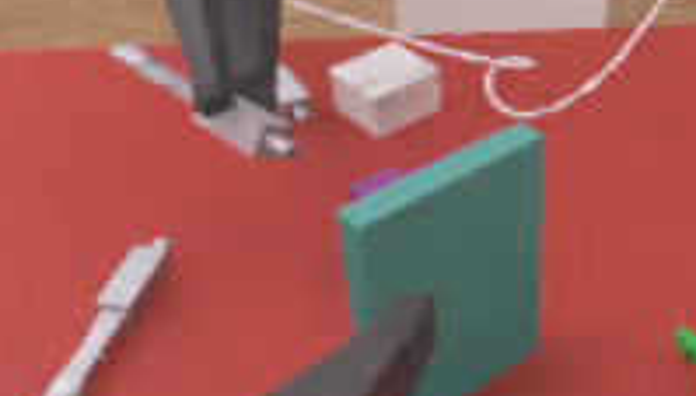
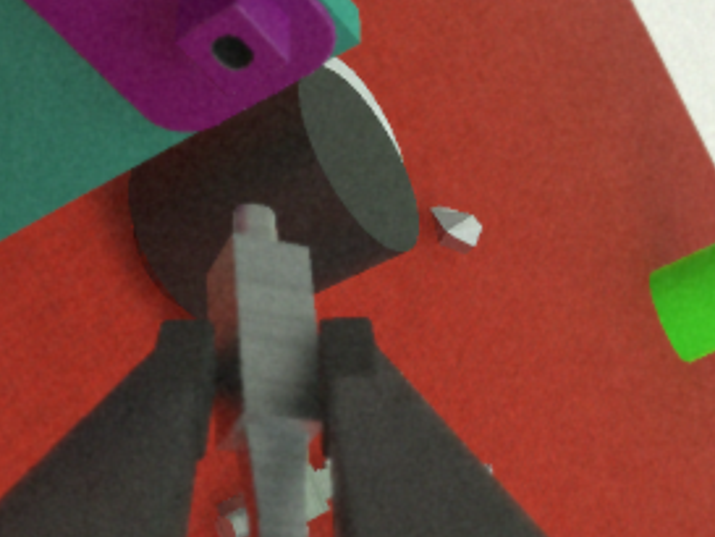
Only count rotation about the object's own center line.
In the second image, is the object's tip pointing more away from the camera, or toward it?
Away
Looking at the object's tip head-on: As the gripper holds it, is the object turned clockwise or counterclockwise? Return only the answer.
Counterclockwise
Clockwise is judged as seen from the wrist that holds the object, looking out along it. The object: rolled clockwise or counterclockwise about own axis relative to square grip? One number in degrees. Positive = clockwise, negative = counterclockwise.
24
